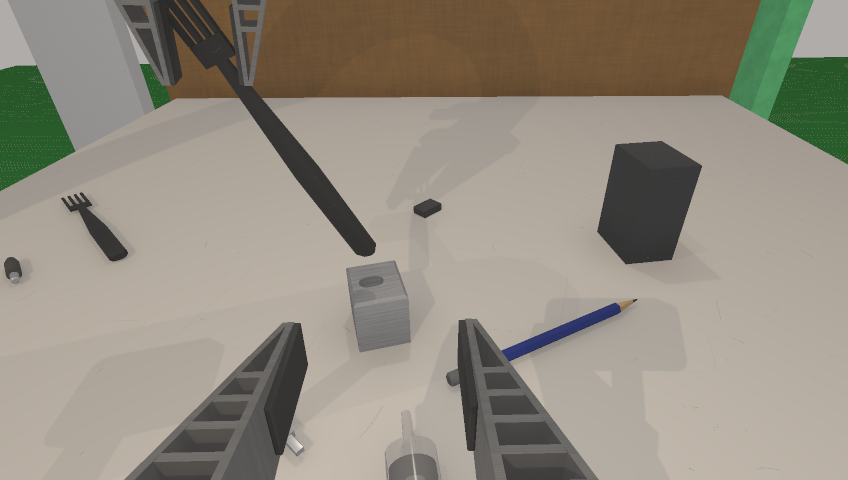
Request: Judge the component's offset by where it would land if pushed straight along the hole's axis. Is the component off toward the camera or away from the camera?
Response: toward the camera
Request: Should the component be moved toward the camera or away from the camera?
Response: away from the camera
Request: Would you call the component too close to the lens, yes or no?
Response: Yes
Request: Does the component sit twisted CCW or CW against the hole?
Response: It sits twisted 31° CW.
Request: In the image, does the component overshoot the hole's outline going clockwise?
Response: Yes.
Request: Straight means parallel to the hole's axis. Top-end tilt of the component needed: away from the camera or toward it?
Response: The top end needs tilting 5° away from the camera.
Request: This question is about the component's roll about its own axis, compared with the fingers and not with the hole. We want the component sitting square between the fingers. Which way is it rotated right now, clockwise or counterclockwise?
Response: Right now it's rotated clockwise, by 30°.
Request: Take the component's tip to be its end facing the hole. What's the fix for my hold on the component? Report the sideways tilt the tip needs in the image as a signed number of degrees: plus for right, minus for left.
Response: -26°
